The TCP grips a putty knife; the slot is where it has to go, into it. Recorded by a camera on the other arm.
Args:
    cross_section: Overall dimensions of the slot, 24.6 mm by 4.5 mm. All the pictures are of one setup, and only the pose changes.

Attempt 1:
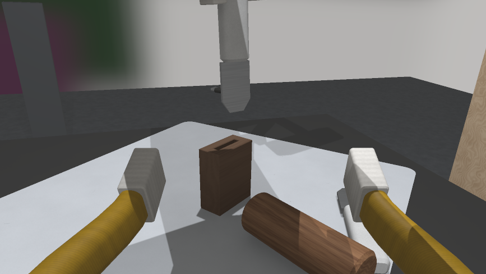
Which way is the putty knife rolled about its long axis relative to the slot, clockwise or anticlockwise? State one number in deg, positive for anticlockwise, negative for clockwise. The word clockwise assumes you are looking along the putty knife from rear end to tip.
-20

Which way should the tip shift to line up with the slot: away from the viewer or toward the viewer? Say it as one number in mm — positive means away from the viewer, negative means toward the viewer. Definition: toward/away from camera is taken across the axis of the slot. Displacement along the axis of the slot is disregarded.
5.8

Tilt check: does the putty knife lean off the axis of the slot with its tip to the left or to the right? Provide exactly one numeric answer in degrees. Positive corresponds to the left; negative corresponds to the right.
-3

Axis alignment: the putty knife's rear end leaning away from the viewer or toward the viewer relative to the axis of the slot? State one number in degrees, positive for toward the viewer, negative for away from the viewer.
-3
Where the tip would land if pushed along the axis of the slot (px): [236, 147]
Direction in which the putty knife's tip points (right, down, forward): [0.01, 0.93, 0.36]

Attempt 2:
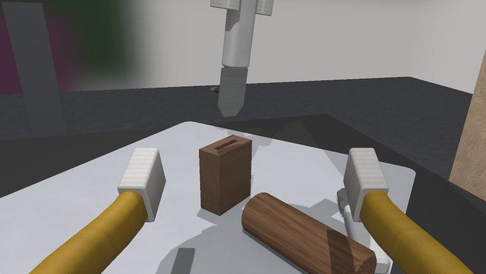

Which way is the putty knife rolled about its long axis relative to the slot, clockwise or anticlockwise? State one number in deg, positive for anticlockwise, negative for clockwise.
-12

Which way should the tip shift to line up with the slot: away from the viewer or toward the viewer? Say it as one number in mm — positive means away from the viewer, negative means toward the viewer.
1.1

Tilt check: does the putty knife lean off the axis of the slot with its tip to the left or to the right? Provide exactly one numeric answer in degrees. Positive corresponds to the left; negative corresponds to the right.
6

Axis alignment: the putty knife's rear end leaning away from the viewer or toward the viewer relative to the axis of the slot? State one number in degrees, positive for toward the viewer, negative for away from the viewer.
-2
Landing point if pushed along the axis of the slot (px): [229, 144]
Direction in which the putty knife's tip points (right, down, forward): [-0.14, 0.92, 0.37]

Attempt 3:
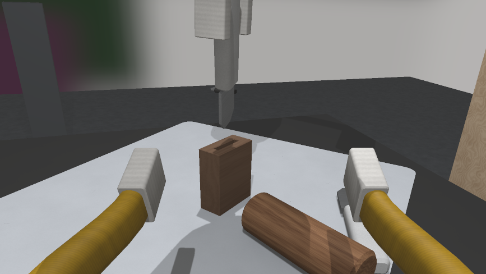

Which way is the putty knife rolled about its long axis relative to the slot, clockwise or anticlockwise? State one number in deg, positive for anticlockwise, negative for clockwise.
15

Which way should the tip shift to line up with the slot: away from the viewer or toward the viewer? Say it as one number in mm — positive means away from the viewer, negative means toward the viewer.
-9.7

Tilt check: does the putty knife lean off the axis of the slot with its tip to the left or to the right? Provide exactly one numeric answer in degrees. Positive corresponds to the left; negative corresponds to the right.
0

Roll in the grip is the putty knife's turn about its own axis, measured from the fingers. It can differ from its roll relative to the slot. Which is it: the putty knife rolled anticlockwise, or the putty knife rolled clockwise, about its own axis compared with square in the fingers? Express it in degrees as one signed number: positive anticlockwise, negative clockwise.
1

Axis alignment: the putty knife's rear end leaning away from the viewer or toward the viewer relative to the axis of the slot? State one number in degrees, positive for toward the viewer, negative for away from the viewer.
19
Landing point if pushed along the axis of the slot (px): [226, 139]
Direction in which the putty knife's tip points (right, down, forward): [-0.07, 0.73, 0.68]

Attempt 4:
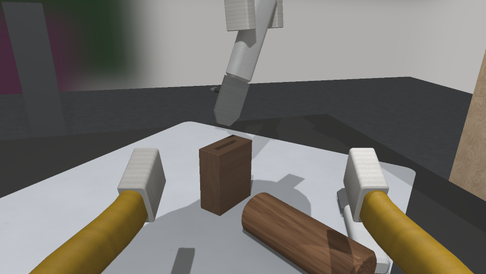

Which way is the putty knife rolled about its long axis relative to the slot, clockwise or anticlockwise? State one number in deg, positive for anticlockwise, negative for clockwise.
-17

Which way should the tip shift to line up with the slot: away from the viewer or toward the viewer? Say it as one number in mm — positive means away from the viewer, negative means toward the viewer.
-1.8

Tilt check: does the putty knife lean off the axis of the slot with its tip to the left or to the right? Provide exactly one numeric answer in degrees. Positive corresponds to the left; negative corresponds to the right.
18

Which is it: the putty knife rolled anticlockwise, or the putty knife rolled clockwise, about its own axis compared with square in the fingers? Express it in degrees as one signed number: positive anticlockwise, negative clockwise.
-19

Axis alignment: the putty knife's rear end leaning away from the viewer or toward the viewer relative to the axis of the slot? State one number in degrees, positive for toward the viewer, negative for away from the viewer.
-13
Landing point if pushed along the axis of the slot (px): [223, 143]
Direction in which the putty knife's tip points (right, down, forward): [-0.32, 0.94, 0.16]

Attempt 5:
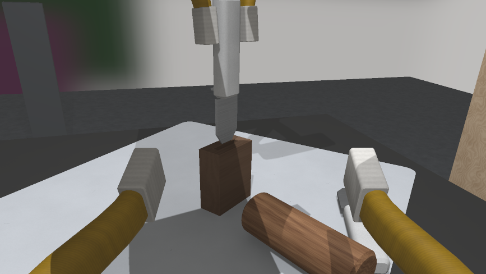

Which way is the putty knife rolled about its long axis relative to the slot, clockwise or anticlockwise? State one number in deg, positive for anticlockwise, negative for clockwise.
0

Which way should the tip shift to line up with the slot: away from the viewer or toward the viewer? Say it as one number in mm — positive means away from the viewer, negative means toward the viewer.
0.1

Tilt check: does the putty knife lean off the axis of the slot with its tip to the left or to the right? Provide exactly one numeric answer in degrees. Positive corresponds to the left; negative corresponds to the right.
0

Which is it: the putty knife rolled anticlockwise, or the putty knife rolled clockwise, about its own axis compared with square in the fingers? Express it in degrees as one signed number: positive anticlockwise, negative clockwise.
24

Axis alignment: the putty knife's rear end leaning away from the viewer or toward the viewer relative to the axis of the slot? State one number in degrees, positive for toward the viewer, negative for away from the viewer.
0
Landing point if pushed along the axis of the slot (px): [226, 144]
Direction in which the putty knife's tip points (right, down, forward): [-0.04, 0.91, 0.41]

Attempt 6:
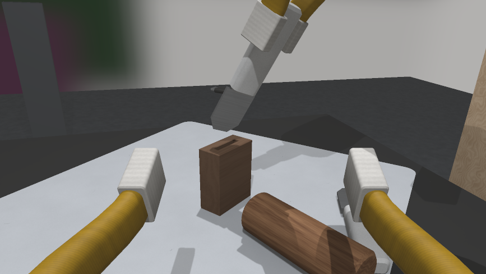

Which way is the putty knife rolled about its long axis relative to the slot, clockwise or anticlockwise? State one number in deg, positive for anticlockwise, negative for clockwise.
-30

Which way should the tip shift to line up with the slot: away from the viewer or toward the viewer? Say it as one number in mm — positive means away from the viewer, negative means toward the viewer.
1.8

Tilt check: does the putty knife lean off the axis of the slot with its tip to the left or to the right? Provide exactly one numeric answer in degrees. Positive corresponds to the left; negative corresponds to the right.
25

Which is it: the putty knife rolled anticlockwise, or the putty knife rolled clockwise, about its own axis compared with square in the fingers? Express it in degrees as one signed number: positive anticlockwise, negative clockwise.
-30

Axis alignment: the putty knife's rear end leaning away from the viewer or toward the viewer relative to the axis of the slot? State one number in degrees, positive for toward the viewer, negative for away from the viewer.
12
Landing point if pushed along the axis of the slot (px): [220, 145]
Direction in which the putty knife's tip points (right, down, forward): [-0.48, 0.73, 0.49]

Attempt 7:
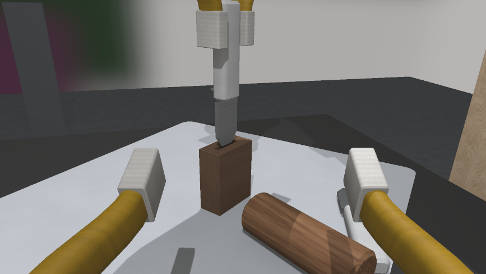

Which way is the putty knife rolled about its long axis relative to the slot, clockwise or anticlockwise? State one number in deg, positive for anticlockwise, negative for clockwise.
0

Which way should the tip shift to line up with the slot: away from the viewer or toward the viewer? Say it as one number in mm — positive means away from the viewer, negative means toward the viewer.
0.0

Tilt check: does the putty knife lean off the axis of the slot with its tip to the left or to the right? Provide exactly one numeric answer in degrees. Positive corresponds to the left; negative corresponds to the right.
0

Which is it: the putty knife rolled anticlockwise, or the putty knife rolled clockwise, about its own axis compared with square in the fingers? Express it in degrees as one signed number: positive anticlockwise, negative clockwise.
0

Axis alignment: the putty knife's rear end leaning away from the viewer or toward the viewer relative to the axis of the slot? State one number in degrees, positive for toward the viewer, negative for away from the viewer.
0
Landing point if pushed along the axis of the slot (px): [226, 144]
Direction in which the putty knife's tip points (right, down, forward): [-0.04, 0.91, 0.41]

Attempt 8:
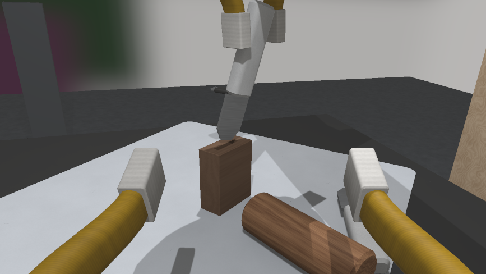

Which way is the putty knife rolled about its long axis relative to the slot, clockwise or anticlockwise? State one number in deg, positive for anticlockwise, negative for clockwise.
-9

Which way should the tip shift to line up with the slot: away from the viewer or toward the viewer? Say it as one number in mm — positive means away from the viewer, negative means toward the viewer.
-2.1

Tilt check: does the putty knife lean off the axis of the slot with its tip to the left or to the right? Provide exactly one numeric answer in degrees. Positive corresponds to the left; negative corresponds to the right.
15

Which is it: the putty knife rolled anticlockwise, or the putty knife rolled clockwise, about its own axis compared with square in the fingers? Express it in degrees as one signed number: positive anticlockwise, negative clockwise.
-1

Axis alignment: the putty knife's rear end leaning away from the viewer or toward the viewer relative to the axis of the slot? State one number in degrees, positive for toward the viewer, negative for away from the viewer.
-5
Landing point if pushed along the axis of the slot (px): [225, 143]
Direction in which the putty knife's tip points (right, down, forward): [-0.29, 0.91, 0.29]
